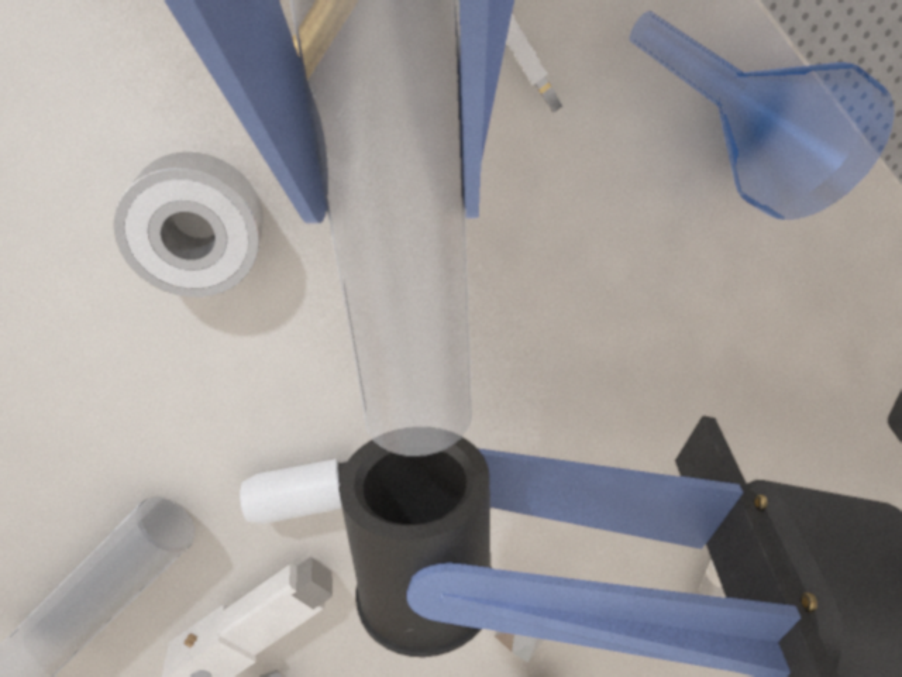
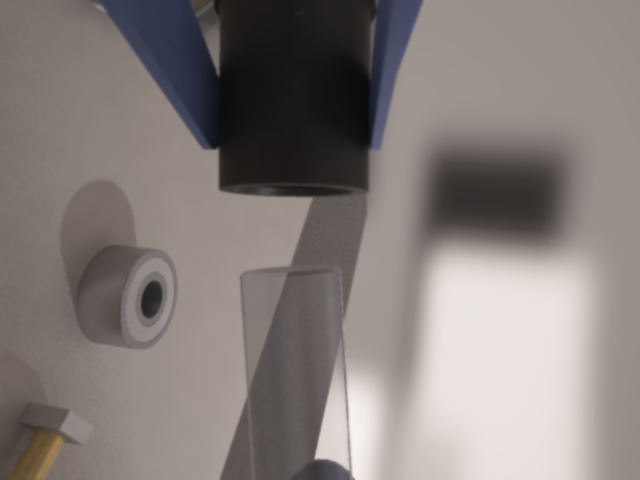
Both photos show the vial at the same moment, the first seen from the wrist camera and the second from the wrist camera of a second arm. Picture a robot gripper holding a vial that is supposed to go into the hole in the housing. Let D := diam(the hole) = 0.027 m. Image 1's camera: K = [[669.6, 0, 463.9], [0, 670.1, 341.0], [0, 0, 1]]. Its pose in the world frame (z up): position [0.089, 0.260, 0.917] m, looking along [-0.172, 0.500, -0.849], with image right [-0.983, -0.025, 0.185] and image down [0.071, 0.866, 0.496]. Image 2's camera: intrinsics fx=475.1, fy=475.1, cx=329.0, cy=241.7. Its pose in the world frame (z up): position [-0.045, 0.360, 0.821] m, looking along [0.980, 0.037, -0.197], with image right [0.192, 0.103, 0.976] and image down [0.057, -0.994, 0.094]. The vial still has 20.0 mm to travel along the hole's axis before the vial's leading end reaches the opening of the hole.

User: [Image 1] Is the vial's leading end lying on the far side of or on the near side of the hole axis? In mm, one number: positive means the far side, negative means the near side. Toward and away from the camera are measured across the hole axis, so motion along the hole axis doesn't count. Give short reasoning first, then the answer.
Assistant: Image 1: tip at [419, 417], hole at [414, 477]
Image 2: tip at [290, 268], hole at [294, 191]
Let g be the gap along the axis, d the offset away from image 1's camera, and s the offset to the right in image 1
s ≈ 2.6 mm
In image 1 it looks 14.1 mm out along the axis: 0.69 g + 0.72 d - 0.01 s = 14.1
In image 2 it looks 19.7 mm out along the axis: 1.0 g + 0.02 d - 0.09 s = 19.7
Solving: g = 19.9 mm, d = 0.5 mm
Final answer: 0.5
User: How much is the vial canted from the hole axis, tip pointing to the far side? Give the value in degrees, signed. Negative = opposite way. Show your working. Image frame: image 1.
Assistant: If it were straight, the vial would be seen about 49° from end-on
It's seen about 44° from end-on
Its rear end leans 49 - 44 = 5° to the near side, so its tip points to the far side
Final answer: 5
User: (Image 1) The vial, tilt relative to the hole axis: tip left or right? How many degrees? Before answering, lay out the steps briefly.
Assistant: Tip at [419, 417]
50 mm back along its center line: [400, 235]
If it were straight, that would be at [401, 227]
The difference has a component of 2.4 px left
At about 5.13 px/mm, that's 2.4 / 5.13 = 0.5 mm
Its rear end leans asin(0.5 / 50) = 1° that way, so its tip points right
Final answer: right, 1 deg
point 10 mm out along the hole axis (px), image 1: [411, 449]
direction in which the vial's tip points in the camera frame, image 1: [0.03, 0.77, 0.63]
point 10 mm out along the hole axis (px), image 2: [294, 229]
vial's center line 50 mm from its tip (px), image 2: [302, 461]
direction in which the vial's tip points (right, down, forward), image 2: [-0.06, -1.00, -0.02]
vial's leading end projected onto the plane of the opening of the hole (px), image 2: [290, 190]
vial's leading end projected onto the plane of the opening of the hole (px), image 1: [424, 475]
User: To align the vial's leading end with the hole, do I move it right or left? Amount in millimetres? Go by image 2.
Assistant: right, 0.9 mm
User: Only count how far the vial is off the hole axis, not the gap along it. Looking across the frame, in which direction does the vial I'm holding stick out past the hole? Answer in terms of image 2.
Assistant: To the left.
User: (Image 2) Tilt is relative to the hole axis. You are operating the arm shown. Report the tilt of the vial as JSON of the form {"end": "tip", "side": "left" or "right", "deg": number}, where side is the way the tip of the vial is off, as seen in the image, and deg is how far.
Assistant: {"end": "tip", "side": "left", "deg": 4}
